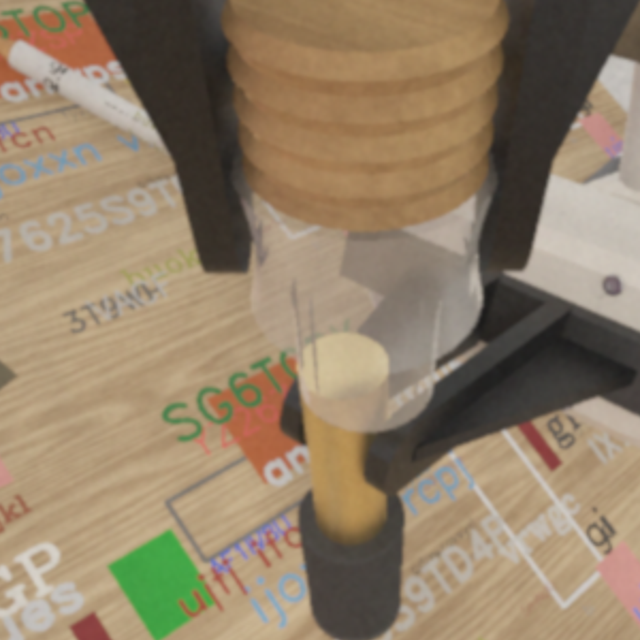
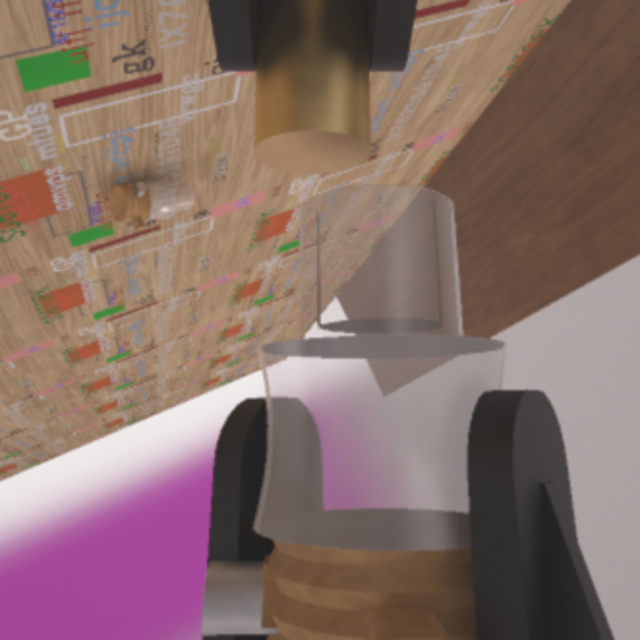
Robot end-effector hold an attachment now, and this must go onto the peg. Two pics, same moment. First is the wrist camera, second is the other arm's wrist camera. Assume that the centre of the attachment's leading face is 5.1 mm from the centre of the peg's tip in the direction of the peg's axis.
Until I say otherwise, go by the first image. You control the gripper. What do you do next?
Move the attachment 3 mm to the left and 8 mm away from the viewer. Then guide it straight on.
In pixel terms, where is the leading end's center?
(366, 381)
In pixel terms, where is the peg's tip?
(343, 365)
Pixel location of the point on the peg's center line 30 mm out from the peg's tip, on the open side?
(333, 188)
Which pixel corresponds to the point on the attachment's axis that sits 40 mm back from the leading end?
(365, 96)
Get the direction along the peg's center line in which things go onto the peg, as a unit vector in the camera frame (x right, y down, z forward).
[0.01, 0.63, 0.78]
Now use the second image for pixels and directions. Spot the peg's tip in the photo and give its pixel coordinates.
(312, 154)
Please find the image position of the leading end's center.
(375, 208)
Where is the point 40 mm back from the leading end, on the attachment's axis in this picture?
(389, 592)
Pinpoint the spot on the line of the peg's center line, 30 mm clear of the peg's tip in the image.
(312, 433)
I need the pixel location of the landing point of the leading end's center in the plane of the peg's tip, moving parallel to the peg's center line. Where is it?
(374, 167)
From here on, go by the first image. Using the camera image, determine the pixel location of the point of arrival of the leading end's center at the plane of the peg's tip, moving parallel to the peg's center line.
(367, 405)
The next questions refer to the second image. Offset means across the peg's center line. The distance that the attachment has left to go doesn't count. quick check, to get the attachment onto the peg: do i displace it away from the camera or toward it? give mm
toward the camera, 5 mm
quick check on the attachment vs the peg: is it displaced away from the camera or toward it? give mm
away from the camera, 5 mm
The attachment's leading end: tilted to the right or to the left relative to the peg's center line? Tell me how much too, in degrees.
Left, 0.4°
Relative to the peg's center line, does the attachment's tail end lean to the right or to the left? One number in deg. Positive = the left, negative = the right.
-0.4
